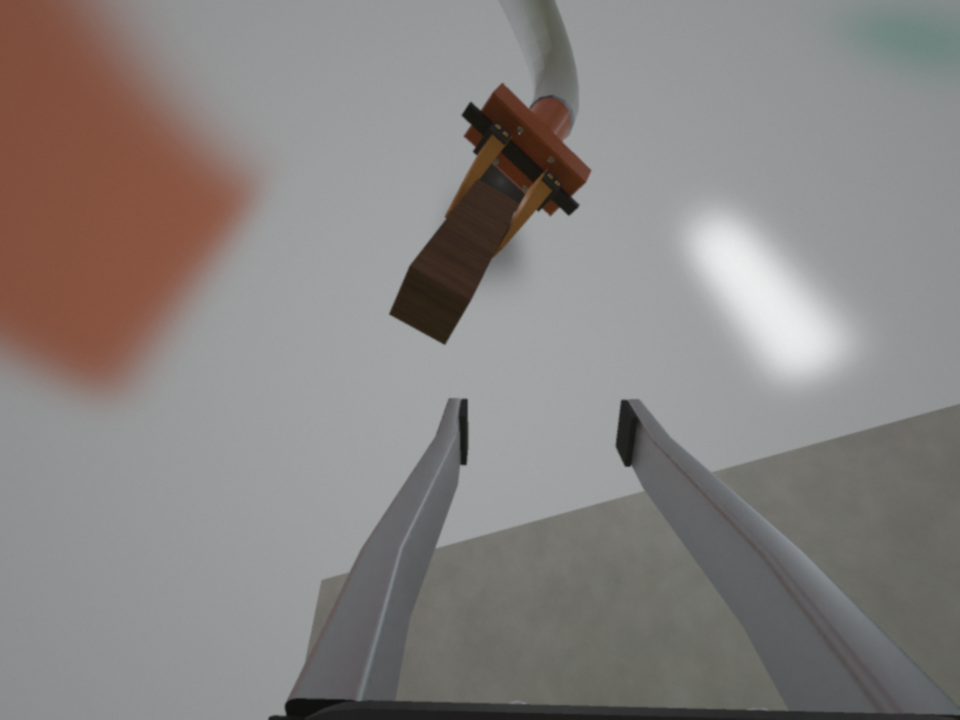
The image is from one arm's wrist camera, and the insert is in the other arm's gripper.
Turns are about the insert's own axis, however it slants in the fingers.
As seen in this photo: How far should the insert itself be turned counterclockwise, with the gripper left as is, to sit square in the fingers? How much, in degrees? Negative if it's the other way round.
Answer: -11.7

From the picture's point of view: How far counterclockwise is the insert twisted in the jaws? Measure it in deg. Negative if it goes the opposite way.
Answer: 11.7

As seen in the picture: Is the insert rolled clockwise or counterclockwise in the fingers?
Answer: counterclockwise

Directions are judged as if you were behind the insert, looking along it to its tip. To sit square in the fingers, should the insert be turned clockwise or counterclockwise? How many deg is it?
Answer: counterclockwise, 11.7°
